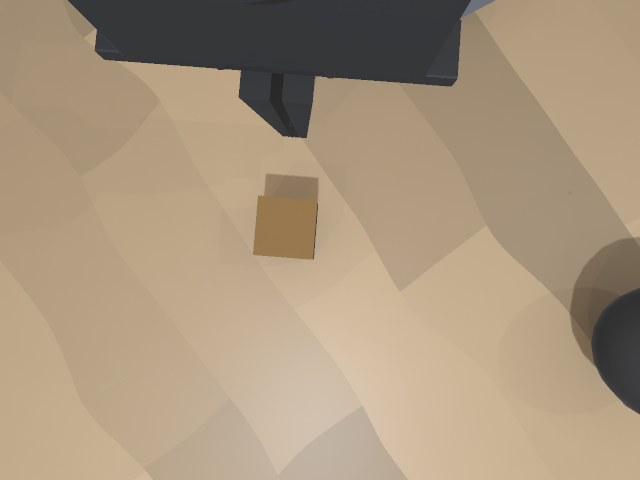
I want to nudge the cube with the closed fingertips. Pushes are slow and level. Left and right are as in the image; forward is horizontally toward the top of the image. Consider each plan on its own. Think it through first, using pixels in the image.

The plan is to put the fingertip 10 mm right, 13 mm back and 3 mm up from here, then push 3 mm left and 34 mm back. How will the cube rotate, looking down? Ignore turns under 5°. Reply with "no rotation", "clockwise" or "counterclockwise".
Center of mass: [288, 229]
Path: [315, 149] to [309, 215]
Looking along the push, its line passes 11 mm left of the center of mass.
Pushing on the left turns it clockwise.
Answer: clockwise

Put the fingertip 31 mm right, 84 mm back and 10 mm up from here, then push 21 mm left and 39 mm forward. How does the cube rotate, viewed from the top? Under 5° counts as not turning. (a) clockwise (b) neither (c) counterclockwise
Center of mass: [288, 229]
Path: [357, 287] to [314, 208]
Looking along the push, its line passes 17 mm right of the center of mass.
Pushing on the right turns it counterclockwise.
Answer: c
